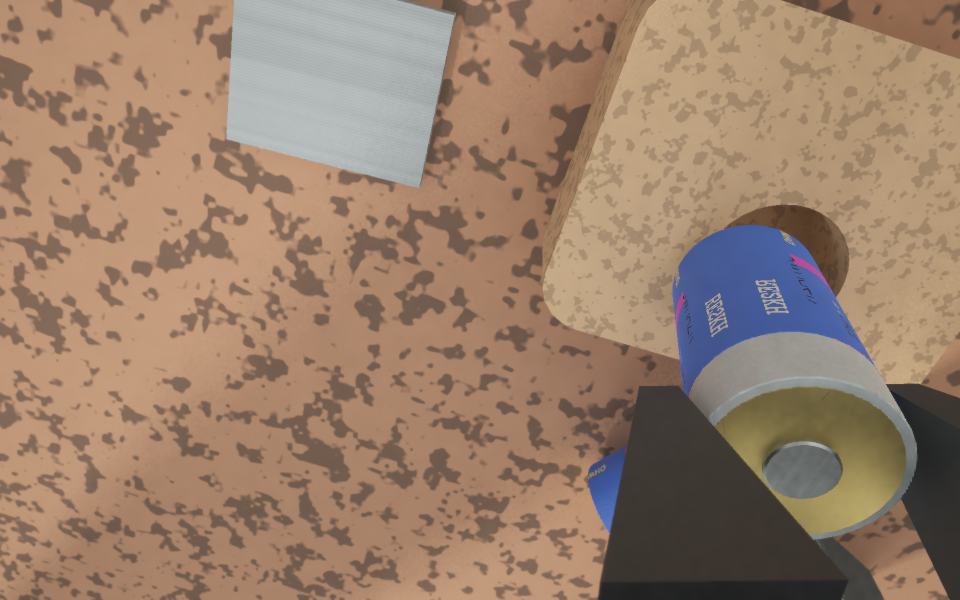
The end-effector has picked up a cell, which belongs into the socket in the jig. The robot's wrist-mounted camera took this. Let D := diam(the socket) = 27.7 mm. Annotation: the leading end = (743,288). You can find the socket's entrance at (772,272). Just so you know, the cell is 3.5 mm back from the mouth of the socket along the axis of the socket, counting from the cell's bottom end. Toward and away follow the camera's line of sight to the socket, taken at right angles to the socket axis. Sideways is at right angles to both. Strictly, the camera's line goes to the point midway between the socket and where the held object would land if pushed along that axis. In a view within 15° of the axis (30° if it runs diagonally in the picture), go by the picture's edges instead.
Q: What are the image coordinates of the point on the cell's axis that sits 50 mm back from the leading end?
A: (800,465)
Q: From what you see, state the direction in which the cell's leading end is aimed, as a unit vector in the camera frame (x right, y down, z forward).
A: [0.20, -0.45, 0.87]
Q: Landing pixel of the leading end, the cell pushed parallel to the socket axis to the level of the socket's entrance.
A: (738,280)
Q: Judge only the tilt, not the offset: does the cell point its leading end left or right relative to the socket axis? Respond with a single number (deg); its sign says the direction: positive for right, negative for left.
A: 5
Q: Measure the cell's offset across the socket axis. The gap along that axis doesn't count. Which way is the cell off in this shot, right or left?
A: It's off to the left.
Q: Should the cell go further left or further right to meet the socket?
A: right
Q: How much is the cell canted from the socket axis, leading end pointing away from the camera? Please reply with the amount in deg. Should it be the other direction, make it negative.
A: 5
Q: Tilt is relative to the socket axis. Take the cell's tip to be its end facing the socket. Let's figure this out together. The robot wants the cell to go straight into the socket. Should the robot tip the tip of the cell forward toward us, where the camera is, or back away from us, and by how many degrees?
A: Forward toward us, 5 degrees.
